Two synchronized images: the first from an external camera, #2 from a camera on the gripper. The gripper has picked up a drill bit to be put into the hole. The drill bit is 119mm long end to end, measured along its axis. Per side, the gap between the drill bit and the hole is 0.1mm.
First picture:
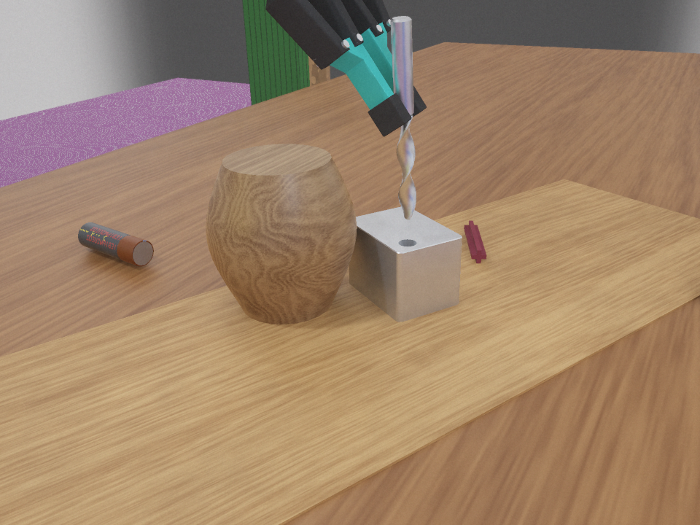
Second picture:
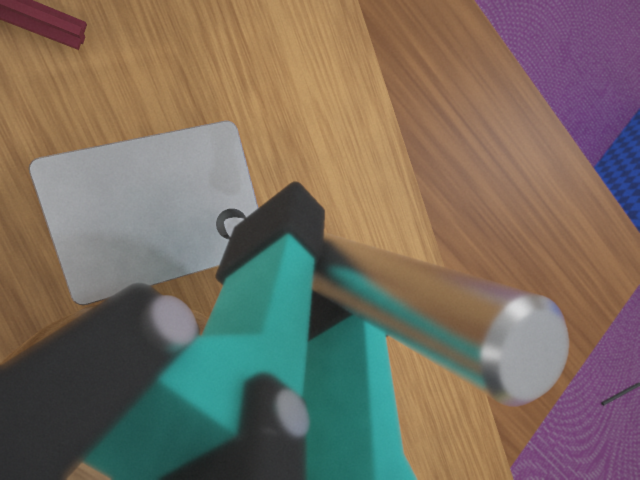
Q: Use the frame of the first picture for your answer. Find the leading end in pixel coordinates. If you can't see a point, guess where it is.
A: (407, 215)
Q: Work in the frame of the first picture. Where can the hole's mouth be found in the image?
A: (407, 242)
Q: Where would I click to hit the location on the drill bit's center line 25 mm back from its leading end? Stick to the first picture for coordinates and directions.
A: (406, 179)
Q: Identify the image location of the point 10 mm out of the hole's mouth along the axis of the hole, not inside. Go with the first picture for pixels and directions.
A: (407, 228)
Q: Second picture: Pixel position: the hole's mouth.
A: (232, 224)
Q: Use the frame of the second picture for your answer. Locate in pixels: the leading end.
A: (240, 225)
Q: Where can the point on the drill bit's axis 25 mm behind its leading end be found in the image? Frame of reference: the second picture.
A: (262, 235)
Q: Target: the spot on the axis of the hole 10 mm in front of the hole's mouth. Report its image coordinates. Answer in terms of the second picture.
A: (236, 225)
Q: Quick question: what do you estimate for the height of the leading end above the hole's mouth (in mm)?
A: 18.6
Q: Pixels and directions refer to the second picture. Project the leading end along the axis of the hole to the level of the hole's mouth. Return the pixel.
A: (232, 224)
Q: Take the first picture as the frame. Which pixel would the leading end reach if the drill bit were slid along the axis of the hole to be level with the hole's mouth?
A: (407, 242)
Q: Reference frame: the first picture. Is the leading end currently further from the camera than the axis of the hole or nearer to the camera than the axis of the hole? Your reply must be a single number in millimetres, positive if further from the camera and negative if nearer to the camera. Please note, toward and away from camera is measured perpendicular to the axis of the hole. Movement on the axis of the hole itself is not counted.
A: 0.0
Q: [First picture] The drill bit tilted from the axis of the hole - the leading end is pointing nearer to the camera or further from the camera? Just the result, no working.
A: further
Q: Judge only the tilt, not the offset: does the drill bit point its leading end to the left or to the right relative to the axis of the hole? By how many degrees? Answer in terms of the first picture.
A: 3° right
